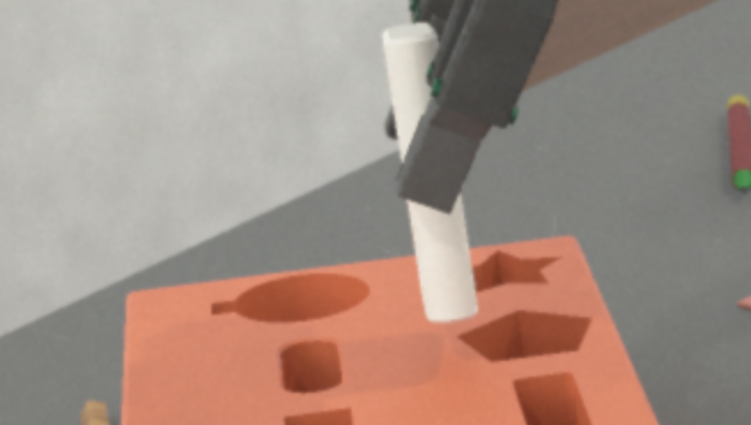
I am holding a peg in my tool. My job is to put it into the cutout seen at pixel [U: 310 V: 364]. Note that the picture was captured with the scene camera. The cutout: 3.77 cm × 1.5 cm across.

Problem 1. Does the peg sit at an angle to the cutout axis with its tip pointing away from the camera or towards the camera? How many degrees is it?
9° towards
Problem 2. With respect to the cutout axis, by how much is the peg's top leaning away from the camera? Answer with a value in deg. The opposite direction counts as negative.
9
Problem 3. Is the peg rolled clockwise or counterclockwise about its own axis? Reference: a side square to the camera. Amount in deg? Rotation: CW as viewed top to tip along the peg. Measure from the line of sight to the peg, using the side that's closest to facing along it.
2° counterclockwise
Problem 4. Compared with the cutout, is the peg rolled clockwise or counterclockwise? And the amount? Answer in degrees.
1° clockwise
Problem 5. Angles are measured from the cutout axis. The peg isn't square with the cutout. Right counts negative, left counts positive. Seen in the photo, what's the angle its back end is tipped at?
2°
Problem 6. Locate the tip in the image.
(450, 310)
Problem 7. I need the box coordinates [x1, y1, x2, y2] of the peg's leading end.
[428, 296, 473, 323]
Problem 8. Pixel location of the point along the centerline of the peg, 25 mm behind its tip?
(436, 214)
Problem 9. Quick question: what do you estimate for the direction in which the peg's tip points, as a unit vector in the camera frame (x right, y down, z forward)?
[0.12, 0.97, 0.23]
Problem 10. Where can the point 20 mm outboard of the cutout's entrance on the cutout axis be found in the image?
(301, 291)
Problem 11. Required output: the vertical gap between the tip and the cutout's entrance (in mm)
11.6
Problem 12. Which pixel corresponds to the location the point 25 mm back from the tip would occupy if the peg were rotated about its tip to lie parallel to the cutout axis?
(440, 218)
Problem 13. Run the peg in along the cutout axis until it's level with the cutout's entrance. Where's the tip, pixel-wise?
(455, 351)
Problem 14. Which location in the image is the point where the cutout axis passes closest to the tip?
(305, 322)
